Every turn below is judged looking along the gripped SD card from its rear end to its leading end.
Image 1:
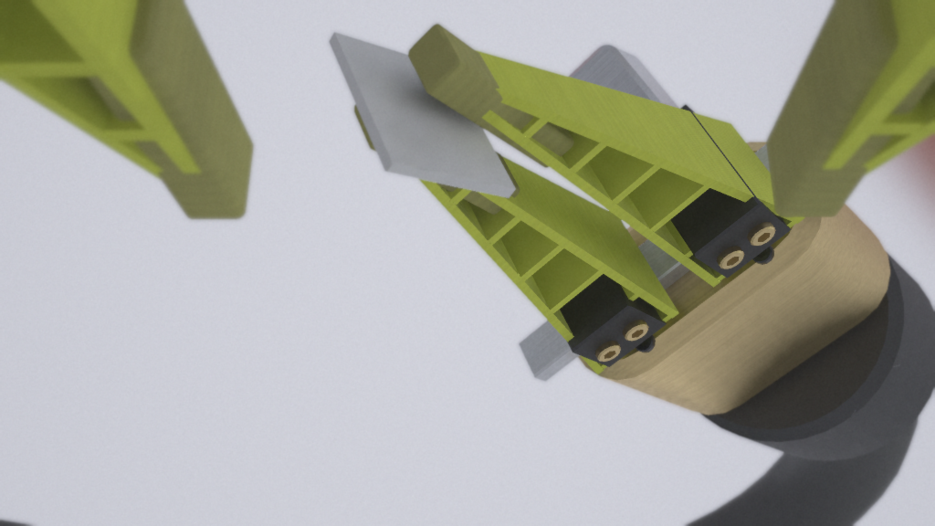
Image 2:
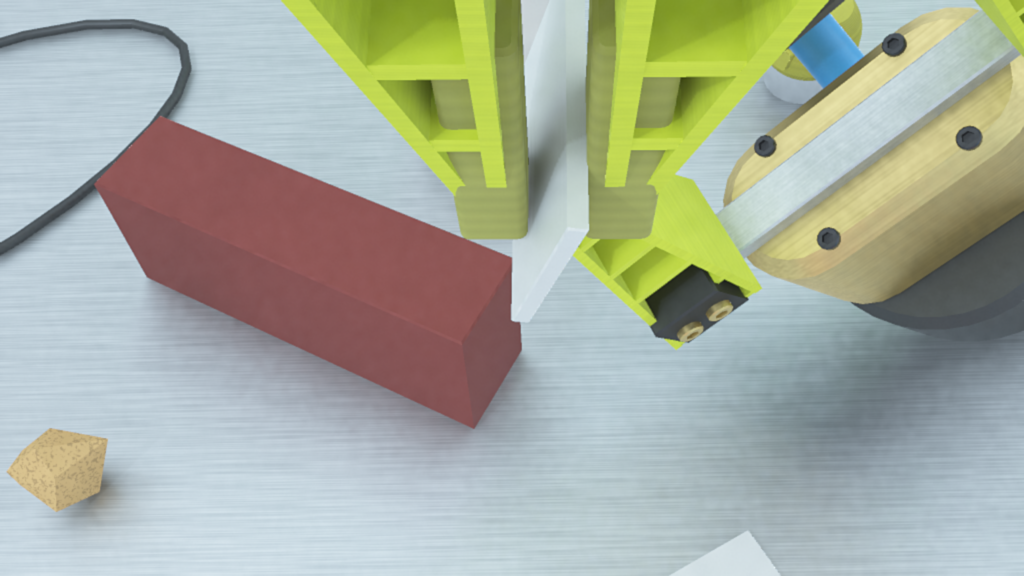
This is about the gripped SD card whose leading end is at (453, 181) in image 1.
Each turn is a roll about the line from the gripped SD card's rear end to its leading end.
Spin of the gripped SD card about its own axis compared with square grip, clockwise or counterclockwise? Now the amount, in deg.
Clockwise, 15°
